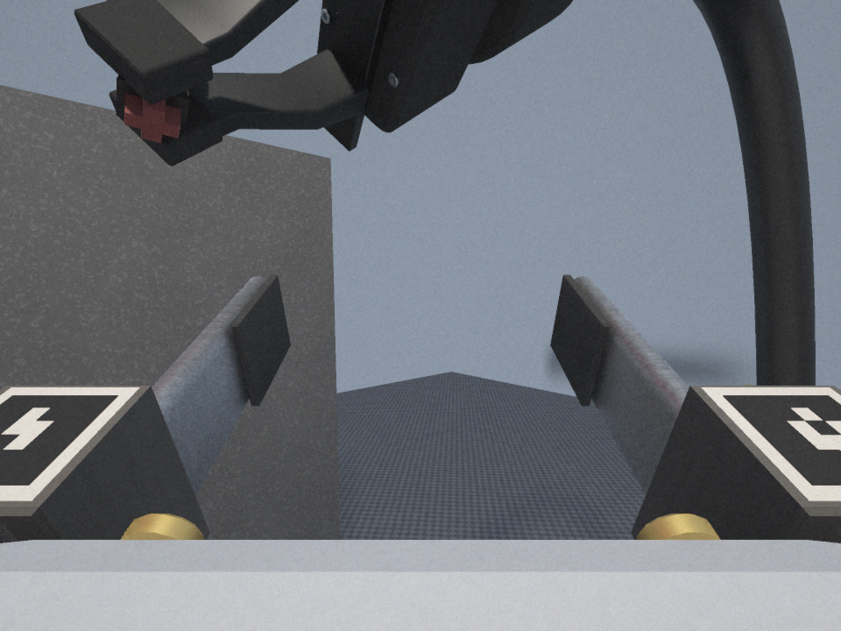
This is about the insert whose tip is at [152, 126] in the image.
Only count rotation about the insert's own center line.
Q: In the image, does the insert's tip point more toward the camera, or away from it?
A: toward
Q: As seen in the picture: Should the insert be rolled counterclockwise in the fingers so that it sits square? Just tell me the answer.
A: yes
